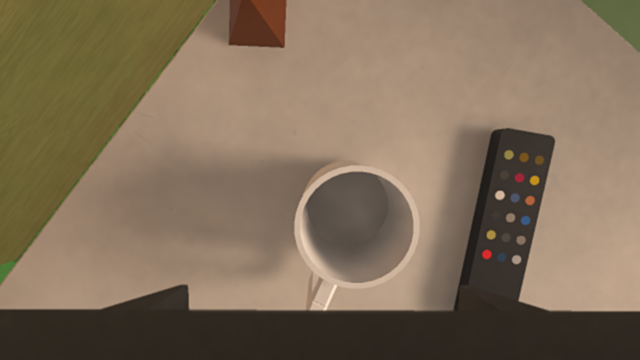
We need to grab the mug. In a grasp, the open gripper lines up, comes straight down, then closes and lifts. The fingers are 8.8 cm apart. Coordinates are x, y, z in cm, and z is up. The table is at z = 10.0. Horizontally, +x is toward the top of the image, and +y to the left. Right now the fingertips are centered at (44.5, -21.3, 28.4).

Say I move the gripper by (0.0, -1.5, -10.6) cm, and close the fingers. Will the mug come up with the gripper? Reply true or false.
true

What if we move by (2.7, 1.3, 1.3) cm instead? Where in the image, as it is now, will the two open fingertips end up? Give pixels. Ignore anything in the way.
(125, 232) and (434, 233)

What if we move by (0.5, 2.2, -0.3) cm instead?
(124, 286) and (388, 287)
